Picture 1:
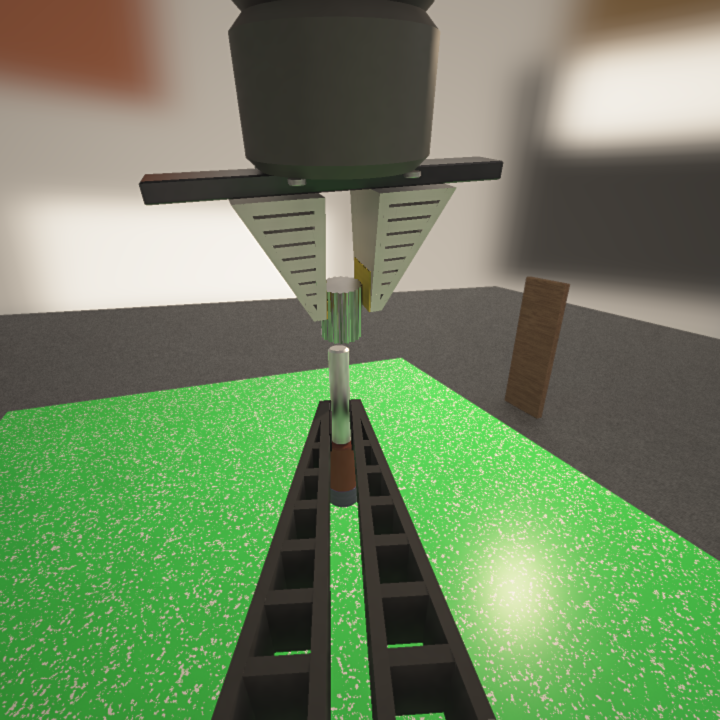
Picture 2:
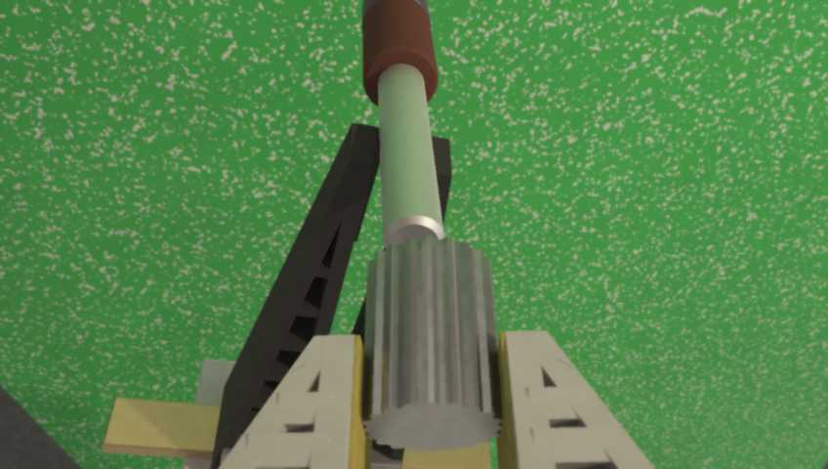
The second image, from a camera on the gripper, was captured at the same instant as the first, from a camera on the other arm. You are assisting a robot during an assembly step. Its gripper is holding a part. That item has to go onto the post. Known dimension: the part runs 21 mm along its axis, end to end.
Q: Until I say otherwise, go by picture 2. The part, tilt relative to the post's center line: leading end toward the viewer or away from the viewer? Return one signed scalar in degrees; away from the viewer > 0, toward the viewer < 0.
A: -13
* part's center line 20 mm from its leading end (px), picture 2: (432, 420)
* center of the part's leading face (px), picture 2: (429, 271)
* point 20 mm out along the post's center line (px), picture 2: (423, 360)
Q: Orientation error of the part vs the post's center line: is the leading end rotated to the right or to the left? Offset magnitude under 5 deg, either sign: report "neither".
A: neither
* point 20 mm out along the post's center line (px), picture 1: (336, 299)
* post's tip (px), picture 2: (413, 242)
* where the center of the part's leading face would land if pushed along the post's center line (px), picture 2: (426, 240)
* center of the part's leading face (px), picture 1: (341, 333)
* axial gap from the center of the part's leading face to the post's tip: 0.0058 m
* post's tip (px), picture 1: (338, 348)
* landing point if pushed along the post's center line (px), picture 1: (342, 347)
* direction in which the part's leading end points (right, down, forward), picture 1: [0.01, 0.84, 0.54]
